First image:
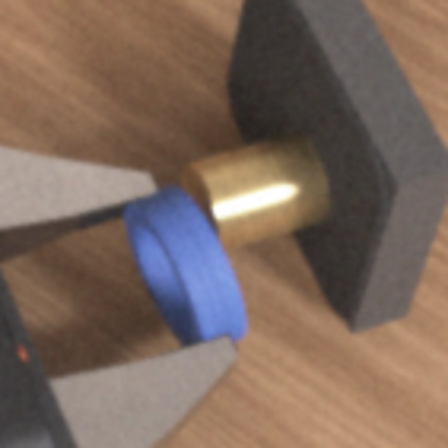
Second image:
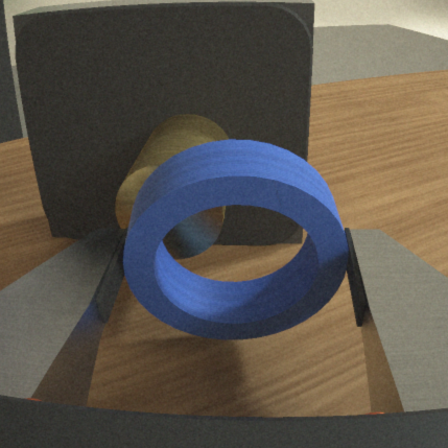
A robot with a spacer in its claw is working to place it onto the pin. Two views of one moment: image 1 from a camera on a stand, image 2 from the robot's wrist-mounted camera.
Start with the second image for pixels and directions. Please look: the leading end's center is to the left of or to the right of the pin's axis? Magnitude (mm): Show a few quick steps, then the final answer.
Leading end at x=234, y=229, pin at x=168, y=214
Gap along the axis ≈ 4.7 mm
Pushed straight on, it lands at x=235, y=217
Its miss has a component of 66.4 px right
Scale that way ≈ 4.6 px/mm
Offset = 66.4 / 4.6 = 14.4 mm
So: right, 14.4 mm
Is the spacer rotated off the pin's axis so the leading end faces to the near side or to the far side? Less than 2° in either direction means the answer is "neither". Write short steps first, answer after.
Leading end at x=234, y=229
10 mm back along its center line: x=236, y=262
If it were straight, that would be at x=230, y=257
The difference has a component of 3.9 px to the far side
At about 4.21 px/mm, that's 3.9 / 4.21 = 0.9 mm
Its back end leans asin(0.9 / 10) = 5° that way, so its leading end points to the near side
So: near side
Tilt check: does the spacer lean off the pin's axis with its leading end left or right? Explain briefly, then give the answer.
Leading end at x=234, y=229
10 mm back along its center line: x=236, y=262
If it were straight, that would be at x=230, y=257
The difference has a component of 6.4 px right
At about 5.21 px/mm, that's 6.4 / 5.21 = 1.2 mm
Its back end leans asin(1.2 / 10) = 7° that way, so its leading end points left
So: left
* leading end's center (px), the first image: x=205, y=261
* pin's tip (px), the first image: x=199, y=209
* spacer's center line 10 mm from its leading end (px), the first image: x=171, y=277
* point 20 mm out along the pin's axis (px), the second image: x=149, y=270
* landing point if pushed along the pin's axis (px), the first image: x=222, y=256
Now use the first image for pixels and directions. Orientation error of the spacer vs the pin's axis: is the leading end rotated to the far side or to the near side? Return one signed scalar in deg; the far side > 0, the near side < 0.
-4
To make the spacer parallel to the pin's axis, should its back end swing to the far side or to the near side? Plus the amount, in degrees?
near side, 4°
